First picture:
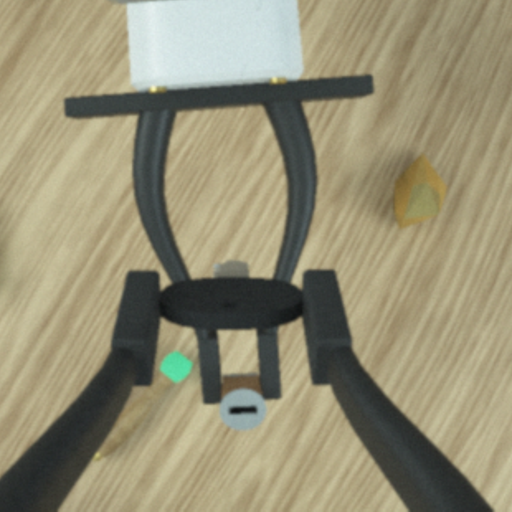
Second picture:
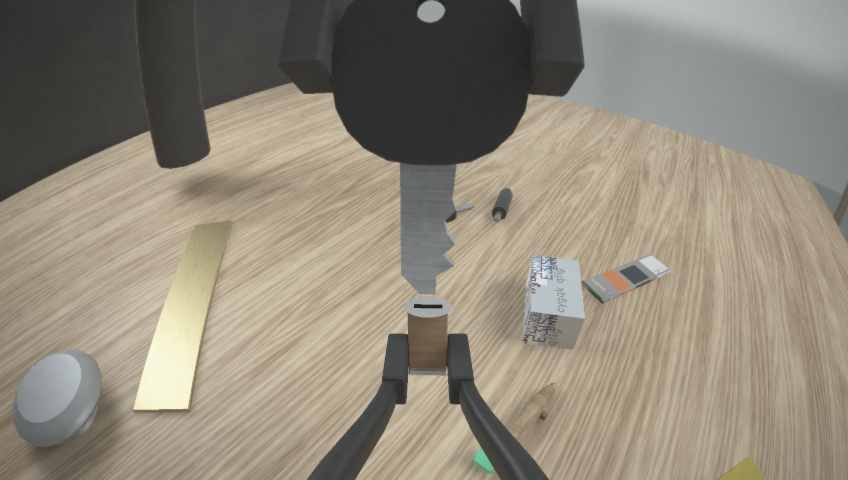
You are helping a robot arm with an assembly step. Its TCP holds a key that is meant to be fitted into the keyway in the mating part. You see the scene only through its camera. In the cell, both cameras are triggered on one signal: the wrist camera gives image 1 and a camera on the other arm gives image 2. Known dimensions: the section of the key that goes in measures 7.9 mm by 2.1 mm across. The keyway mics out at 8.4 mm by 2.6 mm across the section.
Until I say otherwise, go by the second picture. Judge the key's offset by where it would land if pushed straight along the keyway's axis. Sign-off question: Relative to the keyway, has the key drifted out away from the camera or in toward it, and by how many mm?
In toward the camera, 51.7 mm
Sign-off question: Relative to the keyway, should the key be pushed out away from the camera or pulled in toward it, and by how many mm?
Out away from the camera, 51.7 mm
